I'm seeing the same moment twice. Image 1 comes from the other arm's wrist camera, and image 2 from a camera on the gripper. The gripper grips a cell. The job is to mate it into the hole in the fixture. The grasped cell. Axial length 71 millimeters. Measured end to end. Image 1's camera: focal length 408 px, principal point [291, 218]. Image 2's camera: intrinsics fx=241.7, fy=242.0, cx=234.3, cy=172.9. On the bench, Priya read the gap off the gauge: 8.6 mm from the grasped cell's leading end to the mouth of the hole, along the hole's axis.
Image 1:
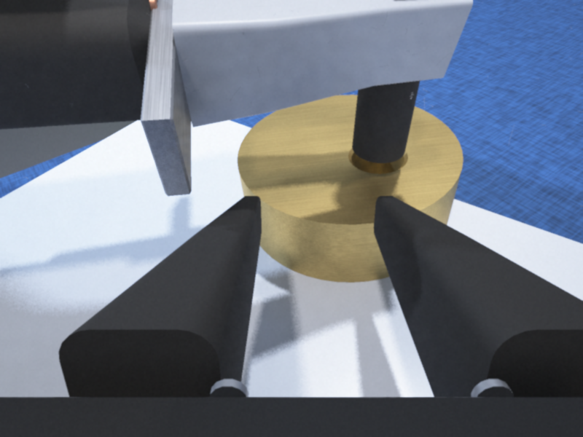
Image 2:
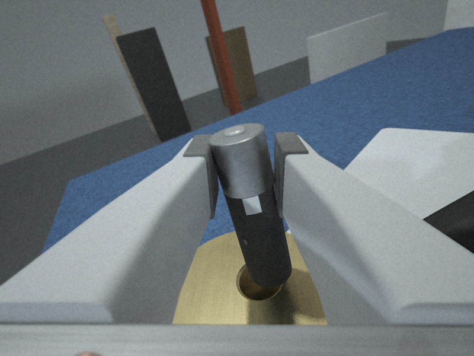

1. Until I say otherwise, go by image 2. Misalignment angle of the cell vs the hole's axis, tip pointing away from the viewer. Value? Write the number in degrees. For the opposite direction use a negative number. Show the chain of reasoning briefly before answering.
If it were straight, the cell would be seen about 38° from end-on
It's seen about 42° from end-on
Its rear end leans 42 - 38 = 4° away from the viewer, so its tip points toward the viewer
Answer: -4
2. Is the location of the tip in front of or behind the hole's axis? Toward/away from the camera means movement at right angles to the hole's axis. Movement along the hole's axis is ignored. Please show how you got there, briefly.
Image 2: tip at [270, 269], hole at [259, 277]
Image 1: tip at [378, 148], hole at [377, 155]
Let g be the gap along the axis, d the offset away from image 2's camera, and s the offset to the right in image 2
s ≈ 6.2 mm
In image 2 it looks 2.2 mm out along the axis: 0.6 g + 0.8 d - 0.03 s = 2.2
In image 1 it looks -0.1 mm across the axis (right is positive): 0.88 d + 0.48 s = -0.1
Solving: g = 8.6 mm, d = -3.5 mm
Answer: in front
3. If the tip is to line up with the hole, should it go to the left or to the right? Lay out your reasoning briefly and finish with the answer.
Tip at [270, 269], hole at [259, 277]
Gap along the axis ≈ 8.6 mm
Pushed straight in, it lands at [273, 280]
Its miss has a component of 12.3 px to the right
Scale that way ≈ 1.97 px/mm
Offset = 12.3 / 1.97 = 6.2 mm
Answer: left
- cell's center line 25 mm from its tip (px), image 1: [387, 89]
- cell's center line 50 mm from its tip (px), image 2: [247, 180]
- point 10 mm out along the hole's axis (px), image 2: [255, 265]
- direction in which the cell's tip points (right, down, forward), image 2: [0.24, 0.87, 0.43]
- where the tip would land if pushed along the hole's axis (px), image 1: [376, 165]
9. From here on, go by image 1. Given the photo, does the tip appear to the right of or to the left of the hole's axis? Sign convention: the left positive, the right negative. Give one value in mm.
0.1
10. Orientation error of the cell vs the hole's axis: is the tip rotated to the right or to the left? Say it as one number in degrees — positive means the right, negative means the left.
-3
